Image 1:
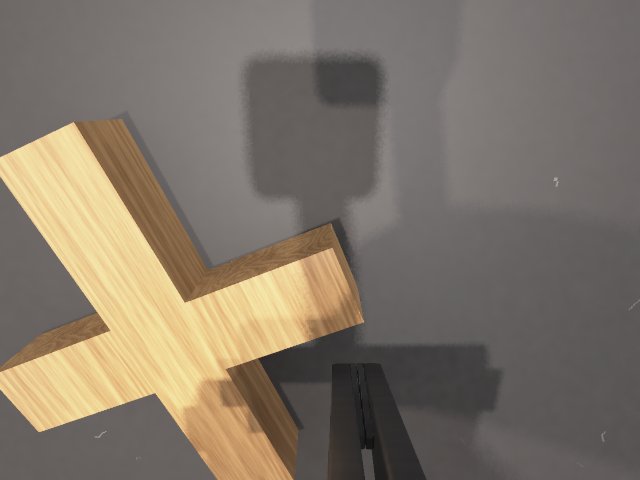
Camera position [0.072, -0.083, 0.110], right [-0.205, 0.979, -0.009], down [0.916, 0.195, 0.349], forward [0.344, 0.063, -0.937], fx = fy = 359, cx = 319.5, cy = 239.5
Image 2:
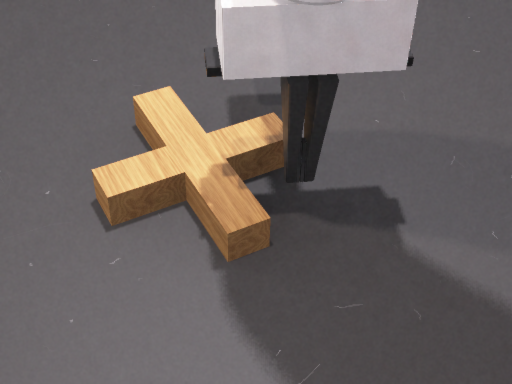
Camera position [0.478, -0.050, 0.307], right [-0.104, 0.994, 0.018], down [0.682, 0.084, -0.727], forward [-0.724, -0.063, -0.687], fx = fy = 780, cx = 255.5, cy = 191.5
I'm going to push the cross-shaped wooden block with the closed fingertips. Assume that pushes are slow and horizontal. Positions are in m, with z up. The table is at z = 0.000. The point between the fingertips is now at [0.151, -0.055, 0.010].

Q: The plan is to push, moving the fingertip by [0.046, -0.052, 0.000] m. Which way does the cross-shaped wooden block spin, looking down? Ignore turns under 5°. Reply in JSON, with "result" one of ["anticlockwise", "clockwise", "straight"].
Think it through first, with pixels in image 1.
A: The push goes from [356, 367] to [190, 440].
In image 1, it goes mostly left.
The center of mass is at [182, 329].
The push's line passes below the center of mass.
Pushing left, below the center of mass, turns it clockwise.
Answer: {"result": "clockwise"}
